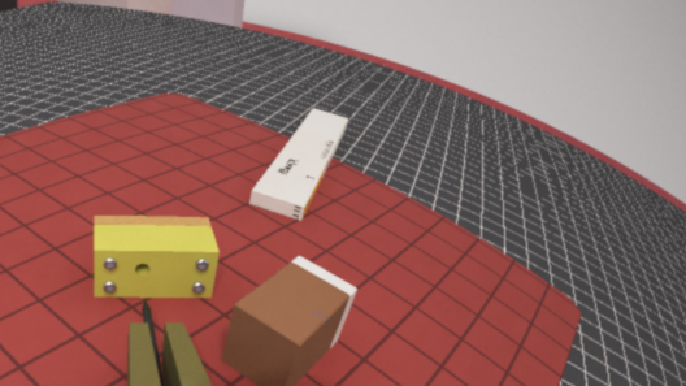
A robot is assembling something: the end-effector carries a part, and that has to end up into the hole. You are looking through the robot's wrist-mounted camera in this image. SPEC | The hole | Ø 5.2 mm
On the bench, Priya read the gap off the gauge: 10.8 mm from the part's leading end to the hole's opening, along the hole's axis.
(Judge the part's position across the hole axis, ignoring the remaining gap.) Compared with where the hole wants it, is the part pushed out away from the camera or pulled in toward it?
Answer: Pushed out
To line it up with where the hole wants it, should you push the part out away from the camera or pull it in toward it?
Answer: Pull in
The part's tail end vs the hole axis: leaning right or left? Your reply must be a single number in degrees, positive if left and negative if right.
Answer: -2
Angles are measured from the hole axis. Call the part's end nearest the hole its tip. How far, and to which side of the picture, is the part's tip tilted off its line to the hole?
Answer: 2° to the left
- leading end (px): (144, 300)
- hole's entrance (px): (142, 269)
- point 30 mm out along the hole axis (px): (149, 327)
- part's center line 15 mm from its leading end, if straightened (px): (147, 330)
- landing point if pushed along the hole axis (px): (142, 280)
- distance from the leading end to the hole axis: 4.9 mm
